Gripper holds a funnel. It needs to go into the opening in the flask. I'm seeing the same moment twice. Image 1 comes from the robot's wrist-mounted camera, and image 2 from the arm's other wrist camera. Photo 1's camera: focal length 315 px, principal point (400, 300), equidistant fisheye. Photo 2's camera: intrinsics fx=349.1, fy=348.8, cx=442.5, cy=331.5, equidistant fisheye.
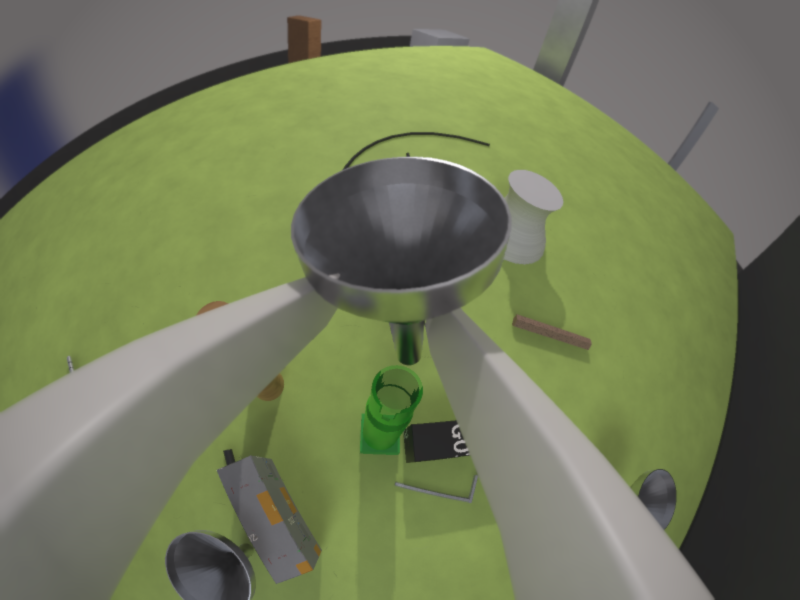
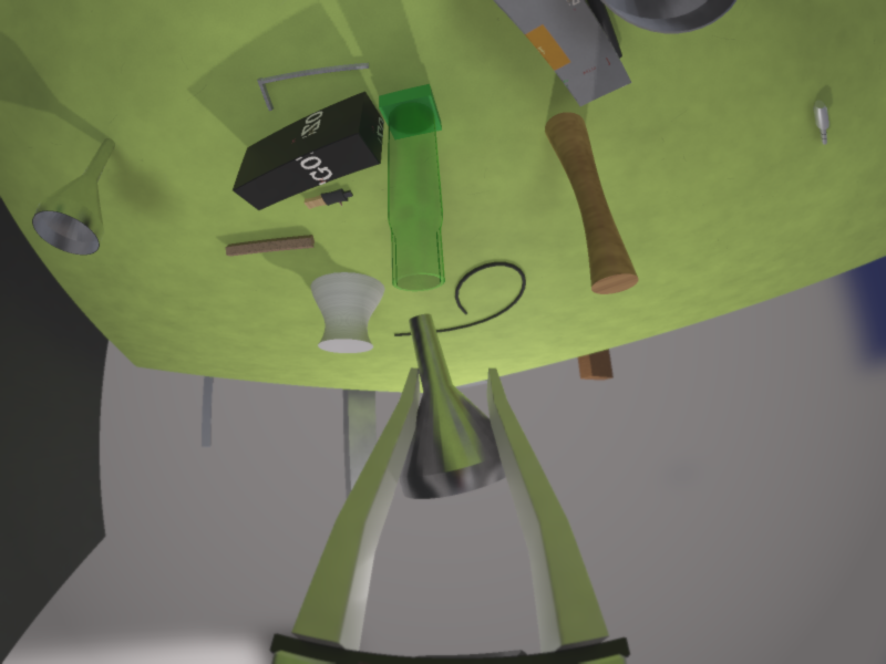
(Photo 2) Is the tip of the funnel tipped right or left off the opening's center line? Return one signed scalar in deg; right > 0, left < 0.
-11
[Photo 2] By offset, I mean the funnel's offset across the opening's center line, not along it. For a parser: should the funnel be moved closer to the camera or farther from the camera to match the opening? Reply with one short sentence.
It should be moved closer to the camera.
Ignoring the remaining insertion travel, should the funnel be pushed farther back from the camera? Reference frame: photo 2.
No.
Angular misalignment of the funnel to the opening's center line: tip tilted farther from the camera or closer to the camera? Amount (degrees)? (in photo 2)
1° farther
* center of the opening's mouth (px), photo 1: (397, 388)
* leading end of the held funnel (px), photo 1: (409, 354)
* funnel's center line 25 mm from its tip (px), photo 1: (407, 323)
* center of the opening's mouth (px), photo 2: (418, 282)
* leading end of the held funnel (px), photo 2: (419, 318)
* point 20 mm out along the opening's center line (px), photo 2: (421, 324)
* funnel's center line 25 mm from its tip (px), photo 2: (432, 367)
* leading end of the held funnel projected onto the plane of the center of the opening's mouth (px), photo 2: (418, 291)
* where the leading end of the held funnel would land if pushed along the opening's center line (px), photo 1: (404, 366)
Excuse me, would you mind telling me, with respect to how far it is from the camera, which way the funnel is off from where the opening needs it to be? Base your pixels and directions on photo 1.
Too far from the camera
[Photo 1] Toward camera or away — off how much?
13 mm away from the camera.
